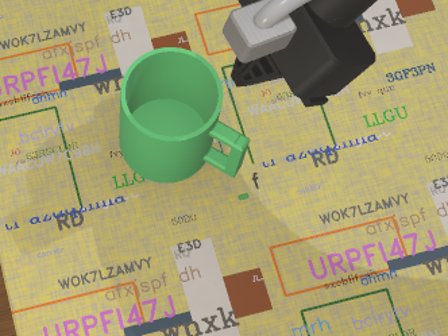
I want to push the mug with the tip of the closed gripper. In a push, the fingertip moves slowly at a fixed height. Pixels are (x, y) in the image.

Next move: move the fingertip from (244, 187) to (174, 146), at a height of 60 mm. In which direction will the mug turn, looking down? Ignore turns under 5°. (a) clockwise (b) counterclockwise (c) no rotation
a

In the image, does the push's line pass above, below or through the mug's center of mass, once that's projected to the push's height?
Below it
